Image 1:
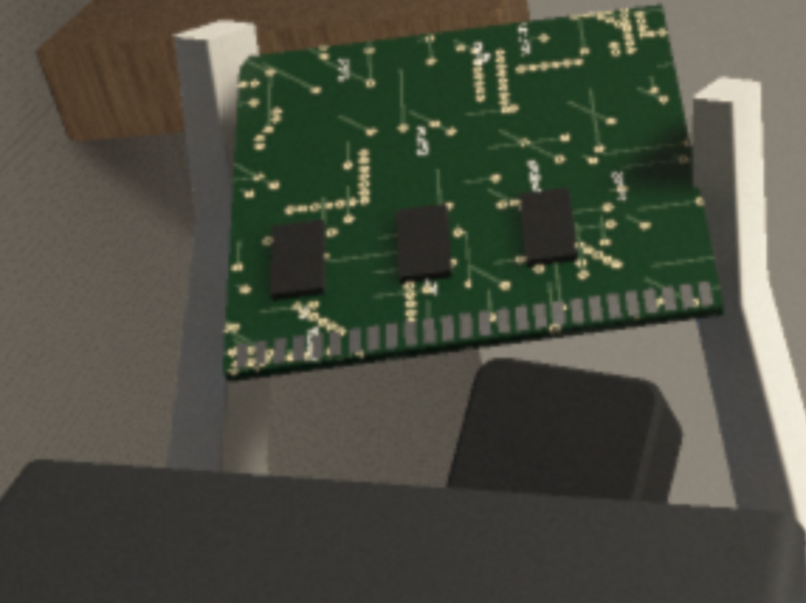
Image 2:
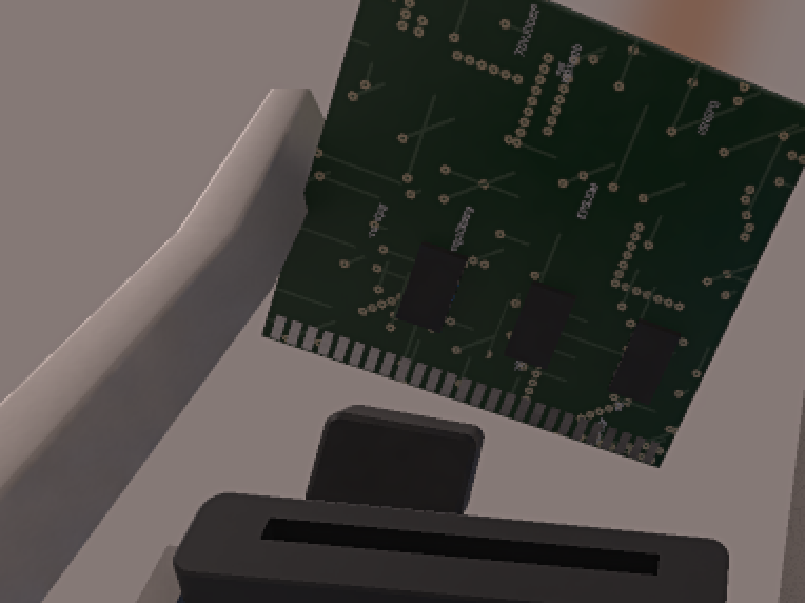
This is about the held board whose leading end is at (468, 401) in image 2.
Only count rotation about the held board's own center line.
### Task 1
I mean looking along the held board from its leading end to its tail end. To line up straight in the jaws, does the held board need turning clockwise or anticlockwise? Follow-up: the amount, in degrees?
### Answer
Anticlockwise, 3.1°
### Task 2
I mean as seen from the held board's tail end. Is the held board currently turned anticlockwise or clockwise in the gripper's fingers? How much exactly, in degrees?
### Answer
Anticlockwise, 3.1°
